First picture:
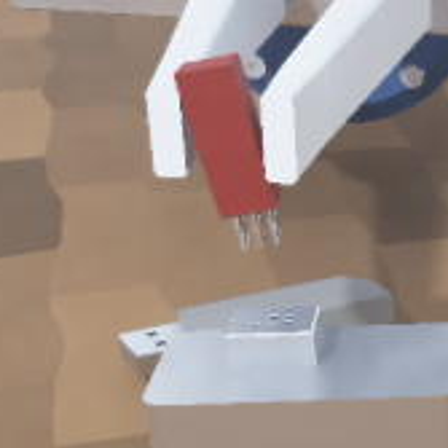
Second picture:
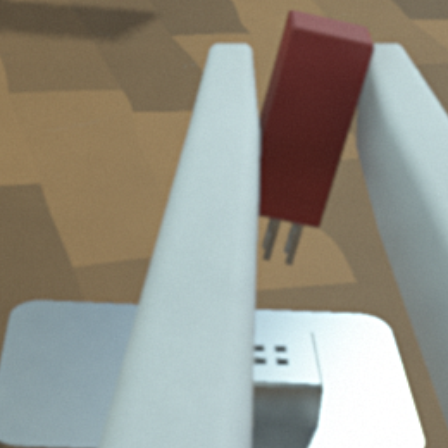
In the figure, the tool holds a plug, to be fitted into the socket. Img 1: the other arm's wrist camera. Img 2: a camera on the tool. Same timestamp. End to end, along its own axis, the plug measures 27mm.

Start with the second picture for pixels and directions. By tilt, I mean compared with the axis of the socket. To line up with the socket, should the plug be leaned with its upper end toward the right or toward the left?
Its upper end should be leaned toward the left.
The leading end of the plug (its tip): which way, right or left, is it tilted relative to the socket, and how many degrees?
Left, 9°
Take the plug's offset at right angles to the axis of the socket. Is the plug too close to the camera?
No.
